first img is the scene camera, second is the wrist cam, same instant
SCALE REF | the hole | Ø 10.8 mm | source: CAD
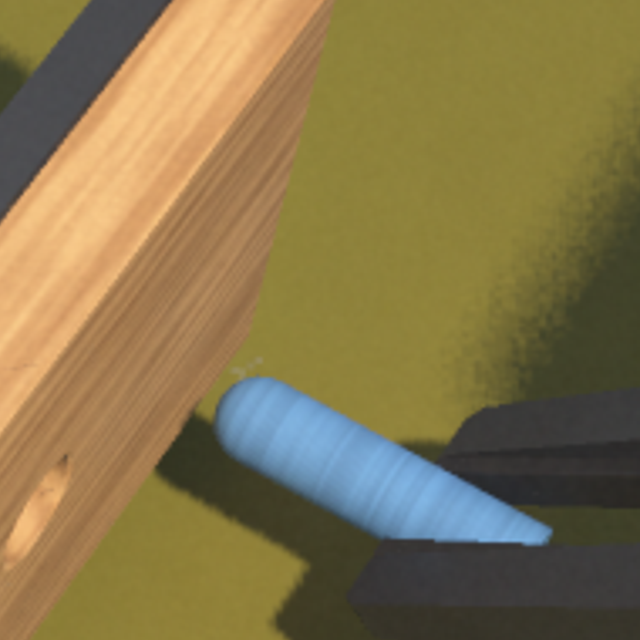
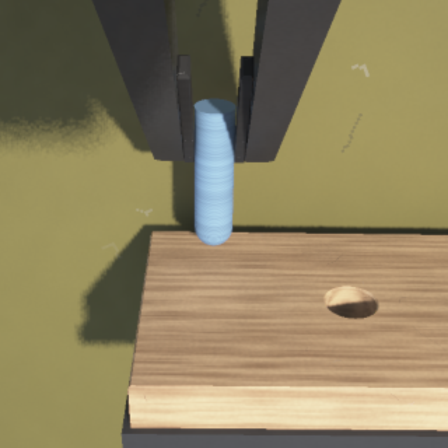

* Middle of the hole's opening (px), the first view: (38, 511)
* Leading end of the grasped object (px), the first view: (220, 400)
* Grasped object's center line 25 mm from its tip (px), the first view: (457, 530)
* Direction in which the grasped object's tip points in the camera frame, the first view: [-0.83, -0.50, 0.26]
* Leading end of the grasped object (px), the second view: (213, 242)
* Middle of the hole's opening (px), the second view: (351, 302)
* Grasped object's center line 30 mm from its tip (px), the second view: (214, 117)
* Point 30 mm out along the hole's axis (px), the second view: (369, 173)
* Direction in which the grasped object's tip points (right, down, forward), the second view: [-0.02, 0.83, 0.56]
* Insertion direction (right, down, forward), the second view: [-0.02, 0.83, 0.56]
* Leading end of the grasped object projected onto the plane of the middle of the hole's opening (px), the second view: (213, 256)
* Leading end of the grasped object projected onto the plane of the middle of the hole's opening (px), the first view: (186, 381)
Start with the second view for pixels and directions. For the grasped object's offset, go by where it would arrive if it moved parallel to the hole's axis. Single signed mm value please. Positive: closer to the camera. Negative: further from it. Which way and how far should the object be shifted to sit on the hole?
14.0
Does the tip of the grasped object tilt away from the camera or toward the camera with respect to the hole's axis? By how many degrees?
0°
